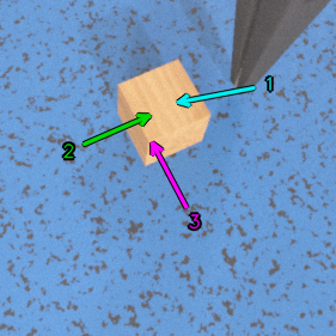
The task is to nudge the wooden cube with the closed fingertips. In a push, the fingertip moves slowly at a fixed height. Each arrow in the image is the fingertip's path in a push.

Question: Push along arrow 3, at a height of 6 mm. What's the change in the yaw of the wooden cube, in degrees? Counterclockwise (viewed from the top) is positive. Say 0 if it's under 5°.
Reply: -14
